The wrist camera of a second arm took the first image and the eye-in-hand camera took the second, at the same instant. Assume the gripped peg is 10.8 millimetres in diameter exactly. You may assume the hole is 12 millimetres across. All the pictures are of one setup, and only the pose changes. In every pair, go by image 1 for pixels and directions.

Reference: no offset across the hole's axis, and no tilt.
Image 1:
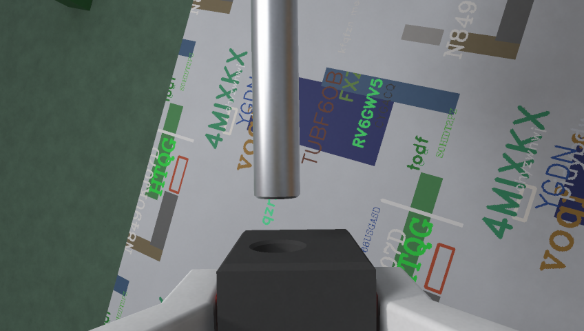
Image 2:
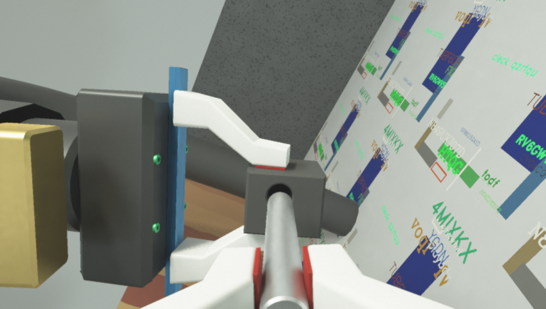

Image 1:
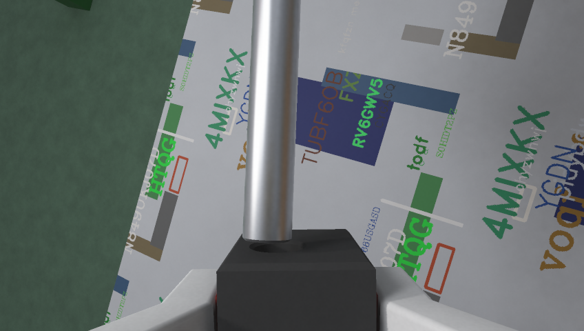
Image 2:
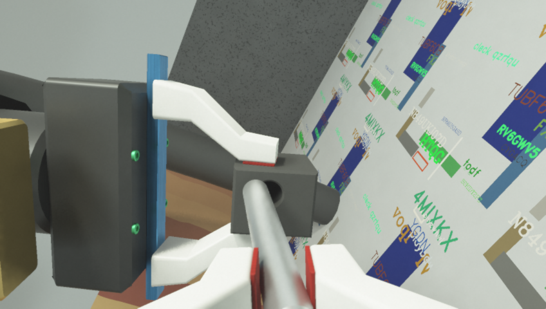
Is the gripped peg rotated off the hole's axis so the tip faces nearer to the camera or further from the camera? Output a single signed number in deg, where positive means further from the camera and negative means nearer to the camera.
-5
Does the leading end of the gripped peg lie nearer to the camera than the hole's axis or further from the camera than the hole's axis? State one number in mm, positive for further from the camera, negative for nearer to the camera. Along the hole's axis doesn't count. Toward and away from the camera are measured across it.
-6.1
